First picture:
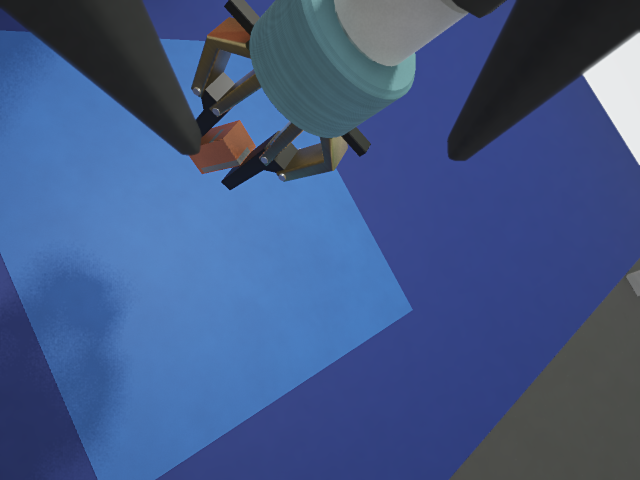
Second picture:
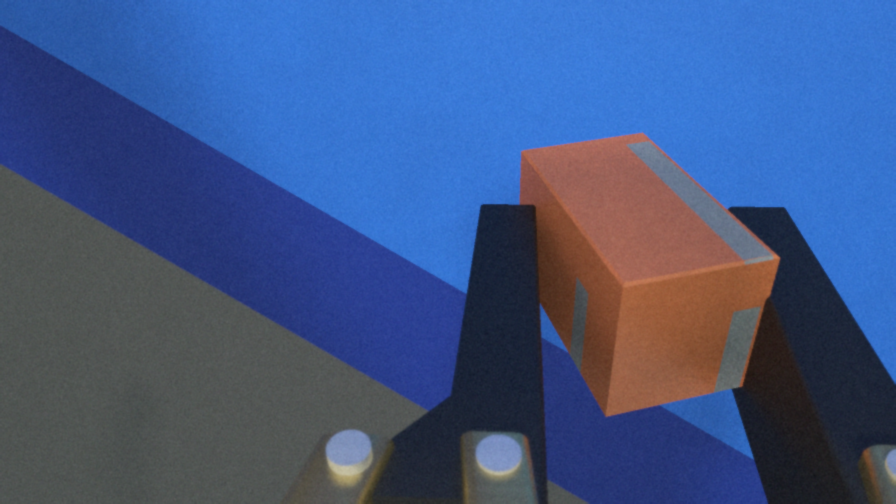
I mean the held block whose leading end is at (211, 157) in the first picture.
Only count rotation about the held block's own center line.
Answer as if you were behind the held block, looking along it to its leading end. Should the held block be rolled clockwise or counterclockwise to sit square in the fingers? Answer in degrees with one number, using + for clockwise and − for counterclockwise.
19
